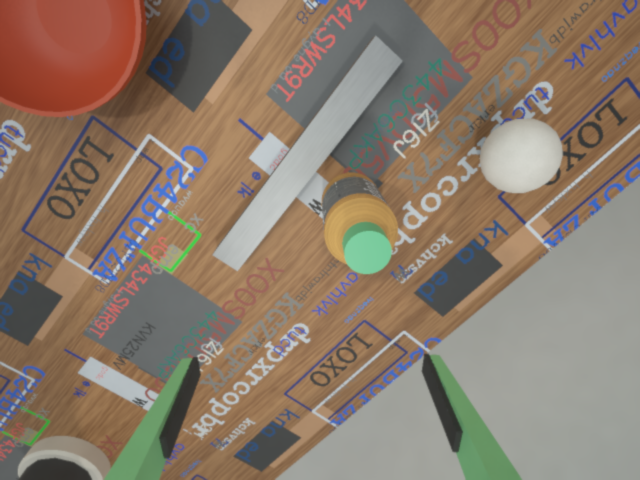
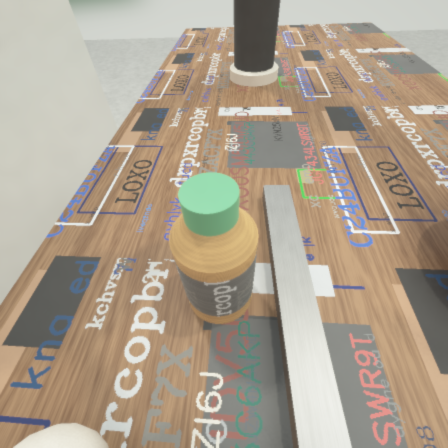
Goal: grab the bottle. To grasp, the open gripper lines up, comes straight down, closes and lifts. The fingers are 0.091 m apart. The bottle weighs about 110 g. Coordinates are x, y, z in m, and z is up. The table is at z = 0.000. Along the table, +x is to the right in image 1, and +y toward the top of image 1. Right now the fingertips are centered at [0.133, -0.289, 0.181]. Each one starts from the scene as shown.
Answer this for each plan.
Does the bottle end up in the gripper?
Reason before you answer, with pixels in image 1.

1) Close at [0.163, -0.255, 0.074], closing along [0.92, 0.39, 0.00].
Open fingertips: [292, 230] and [425, 176]
Their height above the table: 0.074 m
Way in: clear.
The fingers overlap it by 0.010 m from their tips.
They meet a corner or a slope.
That's too steep for friction to hold.
Answer: No.

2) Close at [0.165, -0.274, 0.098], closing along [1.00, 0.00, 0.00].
Open fingertips: [289, 247] and [440, 246]
Their height above the table: 0.098 m
Way in: clear.
The fingers overlap it by 0.005 m from their tips.
Width at the pads: 0.027 m
Once gripped, the pads press on it head-on.
Weight: about 110 g
Center of mass: [356, 219], 0.001 m horizontally from the middle of where it's gripped
The pads can hold that.
Answer: Yes.

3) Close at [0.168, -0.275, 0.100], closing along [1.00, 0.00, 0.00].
Open fingertips: [292, 250] and [444, 249]
Their height above the table: 0.100 m
Way in: clear.
The fingers overlap it by 0.003 m from their tips.
Width at the pads: 0.027 m
Once gripped, the pads press on it head-on.
Weight: about 110 g
Center of mass: [356, 219], 0.001 m horizontally from the middle of where it's gripped
The pads can hold that.
Answer: Yes.

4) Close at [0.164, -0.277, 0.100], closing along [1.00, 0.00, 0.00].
Open fingertips: [286, 253] and [438, 252]
Their height above the table: 0.100 m
Way in: clear.
The fingers overlap it by 0.003 m from their tips.
Width at the pads: 0.027 m
Once gripped, the pads press on it head-on.
Weight: about 110 g
Center of mass: [356, 219], 0.001 m horizontally from the middle of where it's gripped
The pads can hold that.
Answer: Yes.
